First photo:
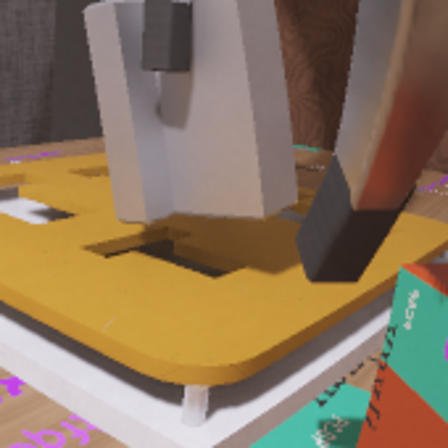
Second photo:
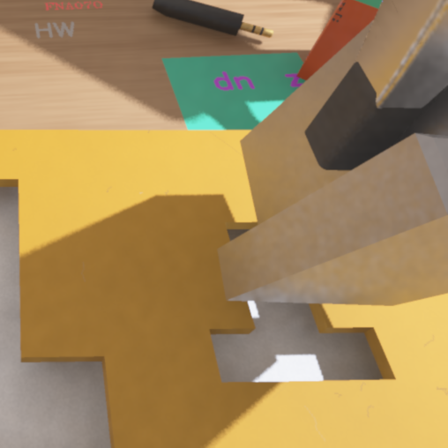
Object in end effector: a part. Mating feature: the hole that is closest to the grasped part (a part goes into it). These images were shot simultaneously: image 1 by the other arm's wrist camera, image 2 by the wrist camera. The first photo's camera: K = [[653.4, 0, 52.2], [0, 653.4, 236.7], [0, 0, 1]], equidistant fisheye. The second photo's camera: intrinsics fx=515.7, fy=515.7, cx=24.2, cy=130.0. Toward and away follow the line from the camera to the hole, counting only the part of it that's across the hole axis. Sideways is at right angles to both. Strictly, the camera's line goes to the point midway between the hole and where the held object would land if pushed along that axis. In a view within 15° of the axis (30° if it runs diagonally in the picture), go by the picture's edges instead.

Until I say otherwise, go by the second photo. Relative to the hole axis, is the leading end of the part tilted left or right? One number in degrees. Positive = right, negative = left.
-12
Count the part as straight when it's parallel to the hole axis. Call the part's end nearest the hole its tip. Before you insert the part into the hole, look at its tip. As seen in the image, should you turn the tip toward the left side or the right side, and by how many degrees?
The right side, 12 degrees
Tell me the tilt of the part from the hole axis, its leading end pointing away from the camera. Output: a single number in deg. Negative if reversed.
1
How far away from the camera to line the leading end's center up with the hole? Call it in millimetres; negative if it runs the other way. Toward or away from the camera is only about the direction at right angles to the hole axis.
-7.5
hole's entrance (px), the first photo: (177, 252)
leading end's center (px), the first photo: (219, 209)
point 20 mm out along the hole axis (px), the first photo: (182, 187)
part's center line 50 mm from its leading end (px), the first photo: (195, 32)
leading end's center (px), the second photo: (286, 218)
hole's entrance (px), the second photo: (280, 293)
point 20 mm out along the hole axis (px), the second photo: (316, 261)
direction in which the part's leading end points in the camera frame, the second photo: [-0.14, 0.47, 0.87]
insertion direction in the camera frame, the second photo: [-0.03, 0.62, 0.78]
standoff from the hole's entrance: 16.2 mm
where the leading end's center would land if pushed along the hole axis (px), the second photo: (261, 247)
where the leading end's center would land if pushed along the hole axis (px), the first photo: (213, 264)
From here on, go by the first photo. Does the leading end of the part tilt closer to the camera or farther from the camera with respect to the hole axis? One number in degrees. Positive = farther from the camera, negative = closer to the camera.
-1
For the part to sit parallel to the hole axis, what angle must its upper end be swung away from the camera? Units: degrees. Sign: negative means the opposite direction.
-1
